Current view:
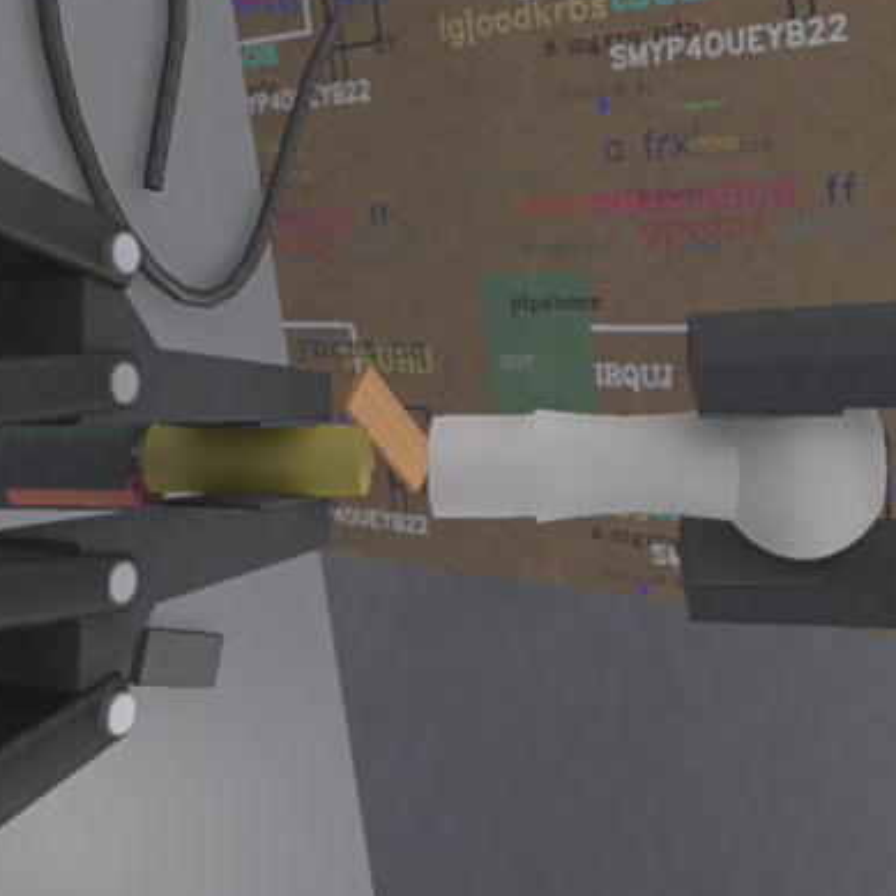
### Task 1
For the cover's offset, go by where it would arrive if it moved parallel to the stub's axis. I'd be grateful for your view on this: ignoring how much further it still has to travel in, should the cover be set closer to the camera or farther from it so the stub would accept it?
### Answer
closer

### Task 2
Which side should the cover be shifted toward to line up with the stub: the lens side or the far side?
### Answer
the lens side

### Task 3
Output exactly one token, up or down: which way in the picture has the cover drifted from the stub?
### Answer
down
